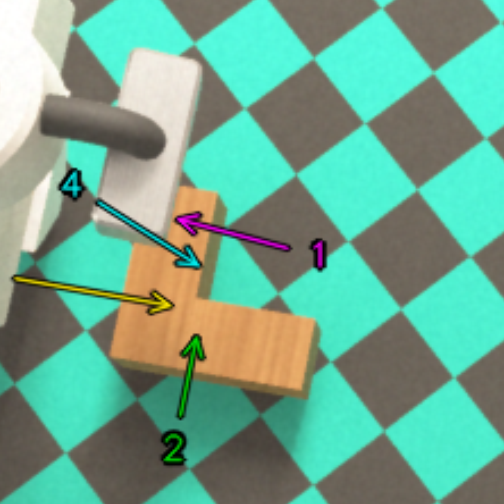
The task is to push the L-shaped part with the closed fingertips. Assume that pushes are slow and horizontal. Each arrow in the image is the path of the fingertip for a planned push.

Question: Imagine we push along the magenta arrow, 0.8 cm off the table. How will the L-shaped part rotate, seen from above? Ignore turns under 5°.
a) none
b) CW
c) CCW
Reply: c
